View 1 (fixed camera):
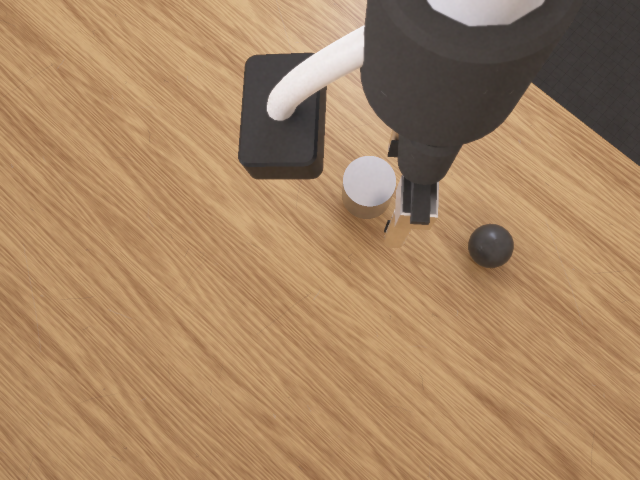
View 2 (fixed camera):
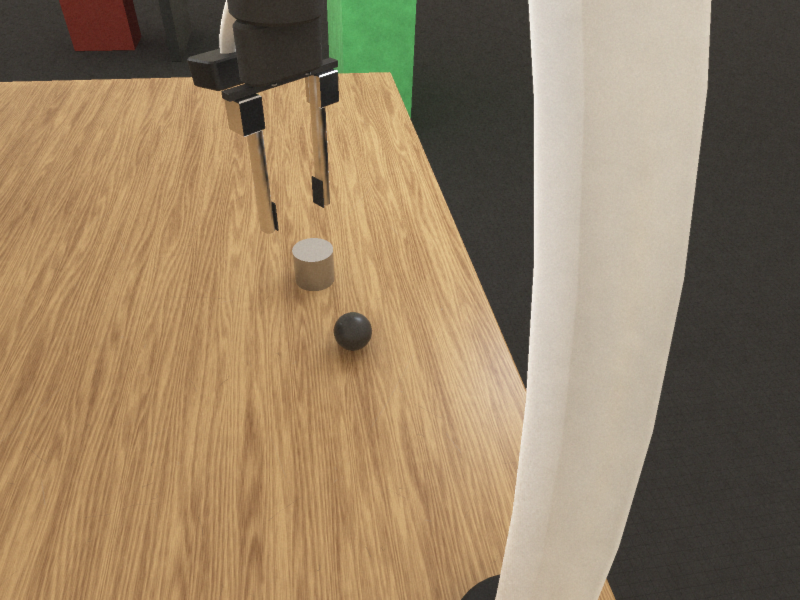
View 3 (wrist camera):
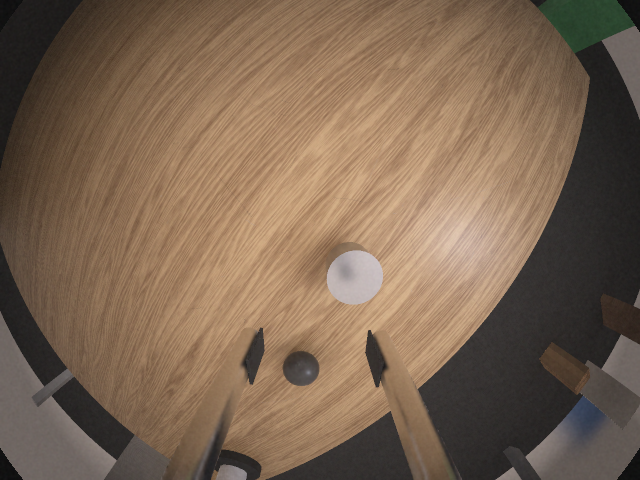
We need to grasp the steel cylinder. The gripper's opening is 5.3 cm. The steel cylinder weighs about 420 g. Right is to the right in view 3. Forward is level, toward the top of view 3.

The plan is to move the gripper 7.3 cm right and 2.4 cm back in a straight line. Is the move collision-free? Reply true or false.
true
